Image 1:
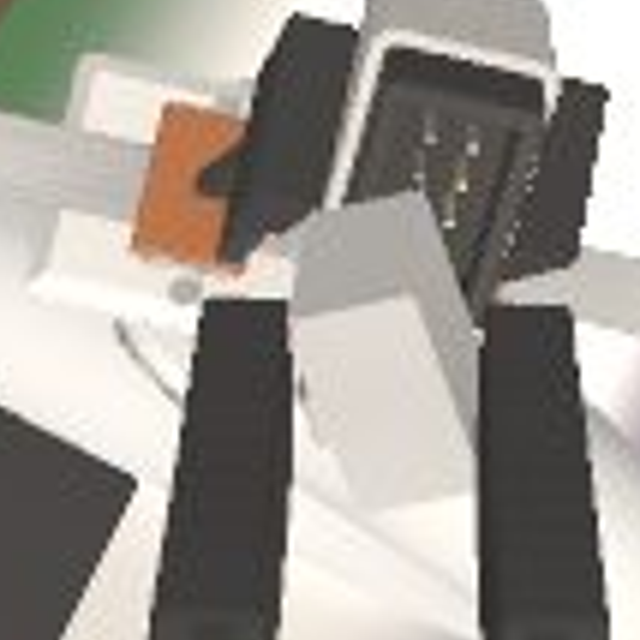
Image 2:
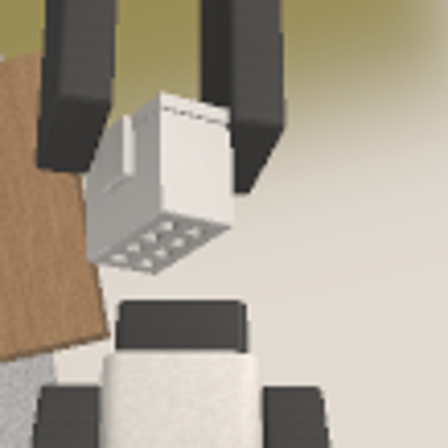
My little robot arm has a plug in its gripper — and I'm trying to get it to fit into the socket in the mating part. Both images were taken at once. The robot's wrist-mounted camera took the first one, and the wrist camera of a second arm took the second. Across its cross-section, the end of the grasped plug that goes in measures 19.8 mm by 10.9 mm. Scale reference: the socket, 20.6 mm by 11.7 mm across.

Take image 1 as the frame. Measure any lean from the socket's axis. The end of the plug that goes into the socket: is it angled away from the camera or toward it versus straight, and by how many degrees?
Toward the camera, 5.4°
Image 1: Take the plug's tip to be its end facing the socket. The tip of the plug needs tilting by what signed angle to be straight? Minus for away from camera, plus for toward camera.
-5.4°
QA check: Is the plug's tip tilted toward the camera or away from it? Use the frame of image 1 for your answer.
The tip is tilted 5.4° toward the camera.
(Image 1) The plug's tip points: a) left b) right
b
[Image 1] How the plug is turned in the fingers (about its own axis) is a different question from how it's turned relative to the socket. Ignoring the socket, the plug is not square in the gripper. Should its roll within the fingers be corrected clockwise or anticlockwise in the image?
Clockwise
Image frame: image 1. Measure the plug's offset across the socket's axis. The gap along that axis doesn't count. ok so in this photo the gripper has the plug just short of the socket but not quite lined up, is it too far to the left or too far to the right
too far to the left
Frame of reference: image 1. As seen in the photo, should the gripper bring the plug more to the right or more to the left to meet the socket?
It should bring it more to the right.
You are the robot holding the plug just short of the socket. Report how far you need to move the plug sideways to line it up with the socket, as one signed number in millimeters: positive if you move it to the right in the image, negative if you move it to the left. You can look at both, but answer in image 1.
+3.4 mm
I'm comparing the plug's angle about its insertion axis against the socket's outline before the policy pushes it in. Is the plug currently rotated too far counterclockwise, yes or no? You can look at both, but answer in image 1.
Yes.
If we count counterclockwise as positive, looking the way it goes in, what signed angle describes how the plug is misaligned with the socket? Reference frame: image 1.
31.3°
